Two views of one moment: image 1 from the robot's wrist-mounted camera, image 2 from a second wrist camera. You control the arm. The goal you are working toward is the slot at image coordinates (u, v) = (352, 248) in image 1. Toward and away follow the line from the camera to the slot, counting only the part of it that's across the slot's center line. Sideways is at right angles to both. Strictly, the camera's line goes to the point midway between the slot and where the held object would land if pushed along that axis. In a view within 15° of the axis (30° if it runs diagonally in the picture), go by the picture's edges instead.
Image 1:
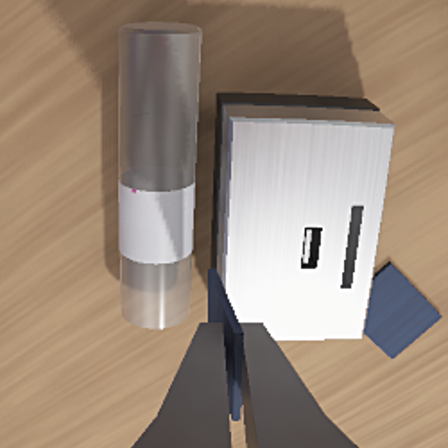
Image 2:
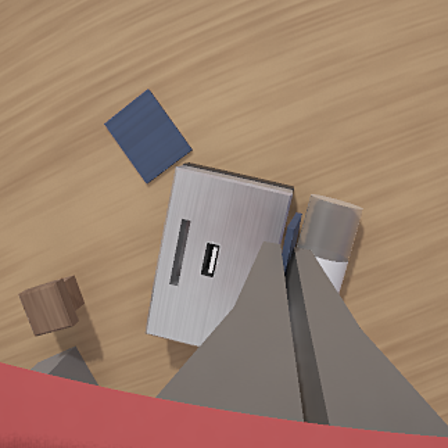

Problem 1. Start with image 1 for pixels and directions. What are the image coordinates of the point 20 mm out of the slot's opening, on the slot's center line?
(373, 283)

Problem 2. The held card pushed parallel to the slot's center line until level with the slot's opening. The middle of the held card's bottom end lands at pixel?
(208, 292)

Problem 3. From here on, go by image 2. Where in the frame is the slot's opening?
(179, 252)

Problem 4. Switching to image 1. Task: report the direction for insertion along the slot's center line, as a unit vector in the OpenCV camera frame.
[-0.08, -0.55, 0.83]

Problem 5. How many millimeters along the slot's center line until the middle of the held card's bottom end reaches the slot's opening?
9 mm

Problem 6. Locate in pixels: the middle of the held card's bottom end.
(211, 309)

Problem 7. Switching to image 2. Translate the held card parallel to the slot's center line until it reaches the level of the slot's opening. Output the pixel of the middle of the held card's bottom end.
(291, 241)

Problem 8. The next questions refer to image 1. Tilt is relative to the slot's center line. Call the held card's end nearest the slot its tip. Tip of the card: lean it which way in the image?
Right

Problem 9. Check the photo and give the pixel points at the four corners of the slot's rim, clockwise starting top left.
(351, 205), (364, 205), (351, 288), (340, 288)

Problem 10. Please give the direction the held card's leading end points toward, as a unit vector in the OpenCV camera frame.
[-0.18, -0.53, 0.83]

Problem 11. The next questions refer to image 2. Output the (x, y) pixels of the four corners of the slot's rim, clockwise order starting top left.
(181, 218), (190, 220), (177, 286), (169, 284)

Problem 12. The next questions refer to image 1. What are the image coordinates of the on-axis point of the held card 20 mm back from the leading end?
(227, 350)

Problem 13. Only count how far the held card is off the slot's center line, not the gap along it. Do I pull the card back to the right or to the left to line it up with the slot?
right

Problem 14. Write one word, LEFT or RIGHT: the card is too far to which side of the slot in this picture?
LEFT

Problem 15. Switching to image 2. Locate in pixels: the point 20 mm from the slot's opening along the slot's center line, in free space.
(167, 265)

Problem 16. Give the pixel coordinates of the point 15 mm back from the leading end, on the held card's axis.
(287, 255)

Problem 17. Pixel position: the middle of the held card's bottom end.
(292, 246)
